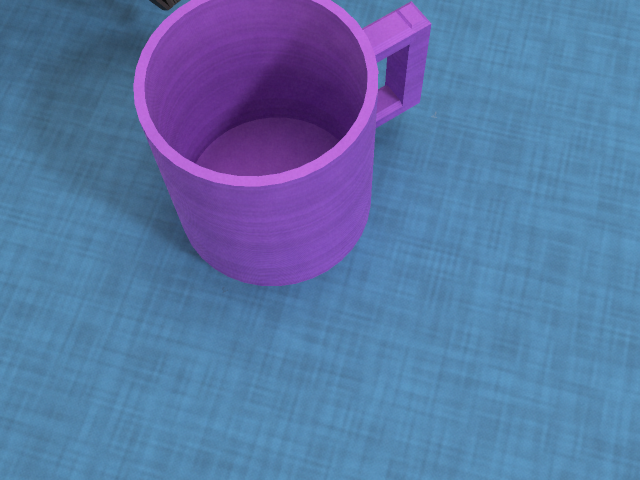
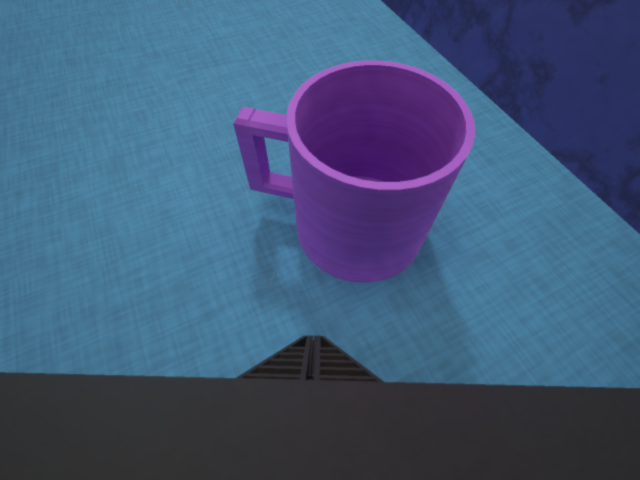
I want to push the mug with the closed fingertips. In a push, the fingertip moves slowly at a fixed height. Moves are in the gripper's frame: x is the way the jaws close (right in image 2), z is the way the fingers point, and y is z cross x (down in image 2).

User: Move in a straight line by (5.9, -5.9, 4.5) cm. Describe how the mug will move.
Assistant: It slides, and turns counterclockwise by about 35° (seen from above).

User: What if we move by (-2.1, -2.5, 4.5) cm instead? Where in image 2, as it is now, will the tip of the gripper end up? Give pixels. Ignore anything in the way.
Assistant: (277, 264)

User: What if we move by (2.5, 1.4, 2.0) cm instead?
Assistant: (364, 354)
